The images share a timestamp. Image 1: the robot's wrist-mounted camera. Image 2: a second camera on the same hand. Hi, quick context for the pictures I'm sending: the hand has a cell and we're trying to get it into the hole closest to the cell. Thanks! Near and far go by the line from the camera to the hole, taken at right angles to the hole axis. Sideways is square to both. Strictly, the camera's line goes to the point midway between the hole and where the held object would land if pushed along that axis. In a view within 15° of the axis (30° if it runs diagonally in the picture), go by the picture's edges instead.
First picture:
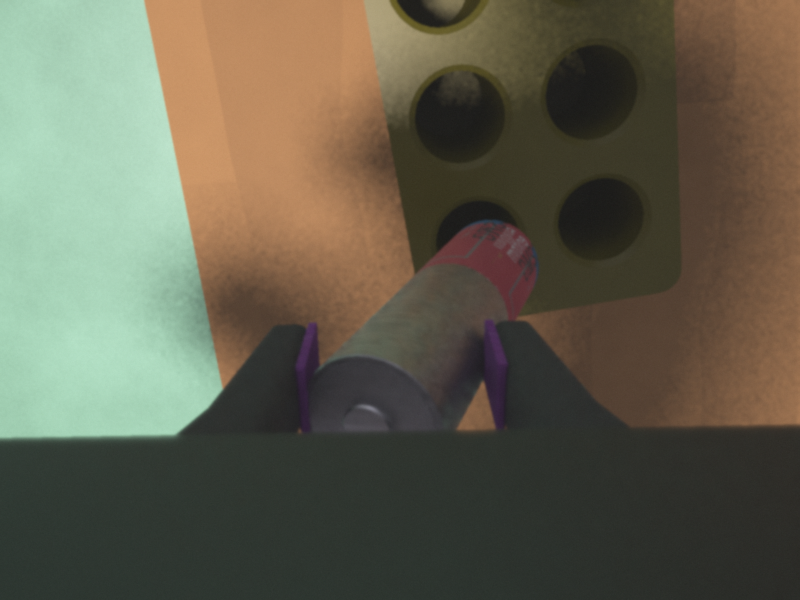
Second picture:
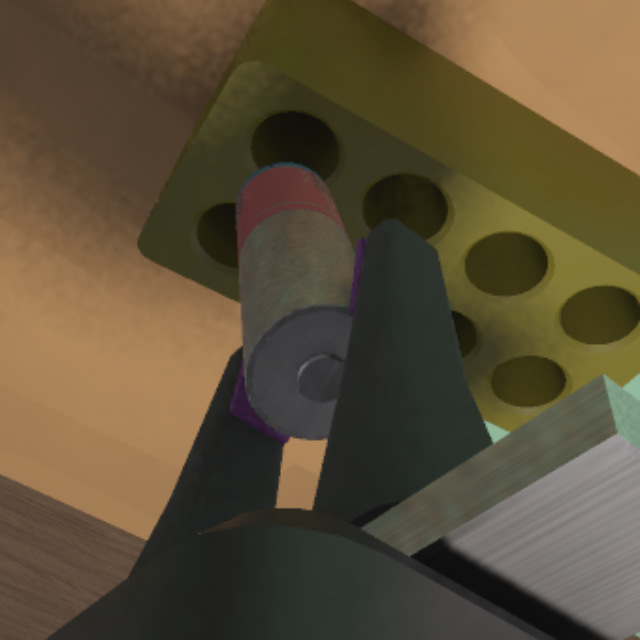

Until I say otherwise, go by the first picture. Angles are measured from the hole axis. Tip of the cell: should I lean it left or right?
Left.
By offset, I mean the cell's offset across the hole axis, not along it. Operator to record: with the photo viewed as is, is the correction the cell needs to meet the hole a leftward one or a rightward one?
Leftward
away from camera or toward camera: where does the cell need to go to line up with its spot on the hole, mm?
away from camera, 1 mm
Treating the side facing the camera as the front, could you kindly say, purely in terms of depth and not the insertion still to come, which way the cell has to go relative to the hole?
Toward the back
